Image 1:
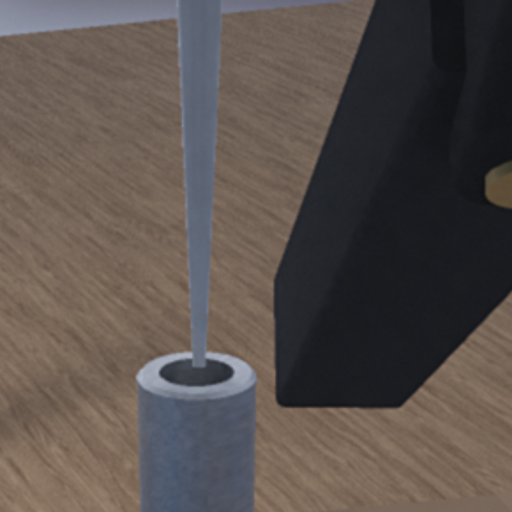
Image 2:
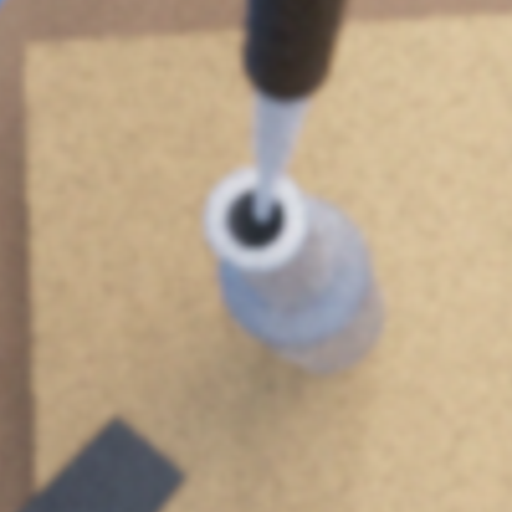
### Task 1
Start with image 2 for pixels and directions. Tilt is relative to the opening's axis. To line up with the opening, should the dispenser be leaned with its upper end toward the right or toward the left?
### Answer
Its upper end should be leaned toward the left.
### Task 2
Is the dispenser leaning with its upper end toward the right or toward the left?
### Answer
Its upper end is leaning toward the right.
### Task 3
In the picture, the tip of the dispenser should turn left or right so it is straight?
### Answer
right
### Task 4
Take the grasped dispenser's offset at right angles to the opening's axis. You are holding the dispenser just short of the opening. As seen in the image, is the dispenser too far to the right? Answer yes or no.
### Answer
Yes
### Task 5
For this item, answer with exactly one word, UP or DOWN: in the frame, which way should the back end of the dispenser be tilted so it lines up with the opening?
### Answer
DOWN
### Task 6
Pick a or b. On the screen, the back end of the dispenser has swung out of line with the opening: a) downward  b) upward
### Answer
b
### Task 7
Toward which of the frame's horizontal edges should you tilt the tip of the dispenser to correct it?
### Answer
Toward the top edge
